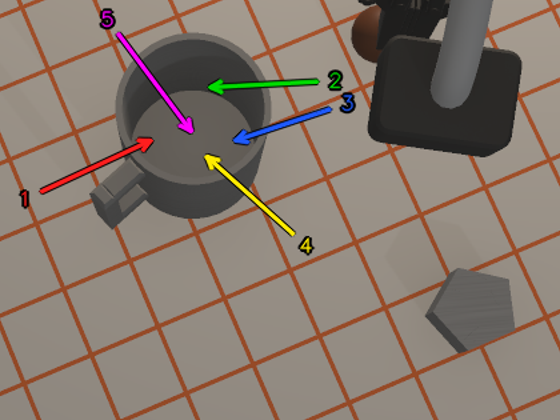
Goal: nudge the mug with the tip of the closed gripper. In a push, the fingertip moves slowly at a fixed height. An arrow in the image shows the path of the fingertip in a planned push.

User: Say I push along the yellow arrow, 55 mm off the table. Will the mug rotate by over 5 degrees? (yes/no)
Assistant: no
